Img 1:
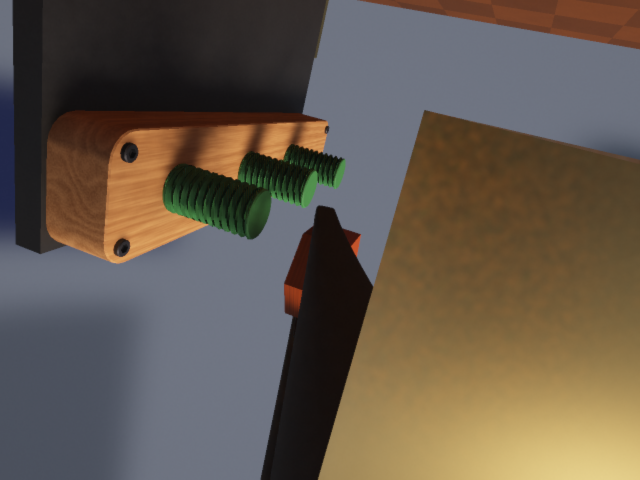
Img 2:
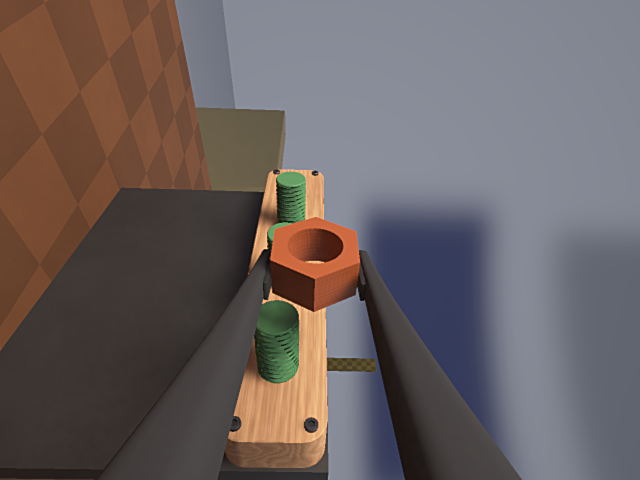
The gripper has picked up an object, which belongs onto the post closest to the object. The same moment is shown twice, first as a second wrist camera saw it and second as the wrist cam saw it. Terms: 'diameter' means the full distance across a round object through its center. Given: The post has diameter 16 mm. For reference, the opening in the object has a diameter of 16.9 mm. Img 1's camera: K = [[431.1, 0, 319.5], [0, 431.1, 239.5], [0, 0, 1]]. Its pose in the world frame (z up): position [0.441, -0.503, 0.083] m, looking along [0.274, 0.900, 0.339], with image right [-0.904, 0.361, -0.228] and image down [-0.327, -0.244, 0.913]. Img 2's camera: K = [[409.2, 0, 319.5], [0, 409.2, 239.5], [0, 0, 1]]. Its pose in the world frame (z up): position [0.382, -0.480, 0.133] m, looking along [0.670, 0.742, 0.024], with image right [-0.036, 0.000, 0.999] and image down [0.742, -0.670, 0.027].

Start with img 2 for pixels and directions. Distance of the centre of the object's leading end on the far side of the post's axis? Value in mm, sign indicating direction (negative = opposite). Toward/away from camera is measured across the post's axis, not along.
2.5
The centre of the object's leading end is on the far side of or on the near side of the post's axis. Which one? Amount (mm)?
Far side, 2.5 mm
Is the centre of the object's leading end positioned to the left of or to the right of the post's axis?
Right
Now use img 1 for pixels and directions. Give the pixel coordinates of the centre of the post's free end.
[260, 214]
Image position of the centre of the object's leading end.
[301, 265]
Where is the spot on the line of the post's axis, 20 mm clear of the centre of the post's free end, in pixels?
[324, 235]
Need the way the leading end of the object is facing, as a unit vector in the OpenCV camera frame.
[-0.93, -0.31, 0.21]
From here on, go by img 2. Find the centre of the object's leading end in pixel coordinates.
[314, 278]
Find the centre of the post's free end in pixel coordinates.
[276, 315]
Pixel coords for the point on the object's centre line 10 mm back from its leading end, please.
[315, 254]
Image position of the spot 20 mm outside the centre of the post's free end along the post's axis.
[274, 271]
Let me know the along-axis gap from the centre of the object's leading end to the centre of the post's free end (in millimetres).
14.8 mm
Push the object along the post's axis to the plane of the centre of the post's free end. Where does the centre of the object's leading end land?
[313, 309]
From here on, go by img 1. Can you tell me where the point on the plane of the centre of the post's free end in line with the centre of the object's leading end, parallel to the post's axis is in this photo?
[257, 250]
